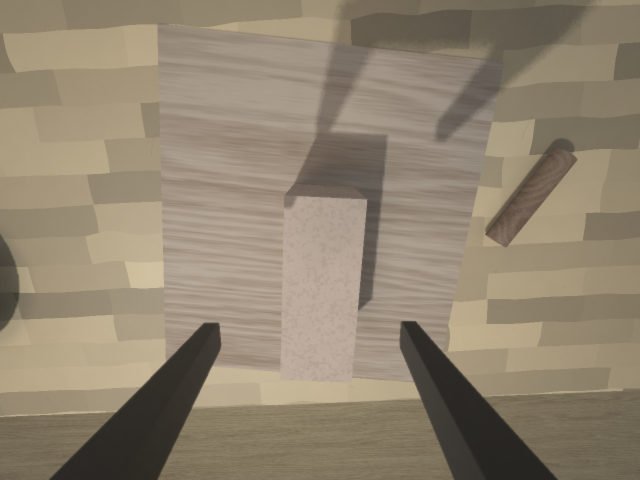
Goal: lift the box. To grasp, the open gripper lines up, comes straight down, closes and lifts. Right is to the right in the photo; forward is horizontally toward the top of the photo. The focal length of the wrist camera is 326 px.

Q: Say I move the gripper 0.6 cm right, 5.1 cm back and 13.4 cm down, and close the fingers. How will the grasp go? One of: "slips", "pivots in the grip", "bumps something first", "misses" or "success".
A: success

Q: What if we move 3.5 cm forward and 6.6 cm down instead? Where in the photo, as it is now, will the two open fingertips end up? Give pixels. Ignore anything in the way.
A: (248, 219) and (375, 218)

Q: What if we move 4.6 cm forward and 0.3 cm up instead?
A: (208, 225) and (409, 224)
